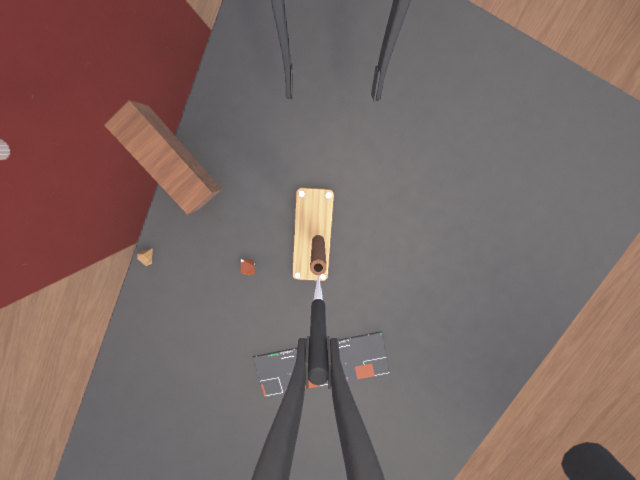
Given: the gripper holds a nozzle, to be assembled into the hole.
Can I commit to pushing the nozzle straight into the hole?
Yes. It's lined up and straight, so guide it straight in.

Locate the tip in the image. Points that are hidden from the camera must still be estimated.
(318, 277)

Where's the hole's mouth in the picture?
(318, 267)

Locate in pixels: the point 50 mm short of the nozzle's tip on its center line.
(318, 307)

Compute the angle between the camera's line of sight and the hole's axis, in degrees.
20°

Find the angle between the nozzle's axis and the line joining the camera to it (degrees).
22°

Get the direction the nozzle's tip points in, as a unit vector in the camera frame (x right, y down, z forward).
[0.00, -0.25, 0.97]

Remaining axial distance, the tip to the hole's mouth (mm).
20.7 mm

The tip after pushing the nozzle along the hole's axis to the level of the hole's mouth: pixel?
(318, 267)

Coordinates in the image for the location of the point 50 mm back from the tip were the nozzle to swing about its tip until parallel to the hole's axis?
(318, 307)
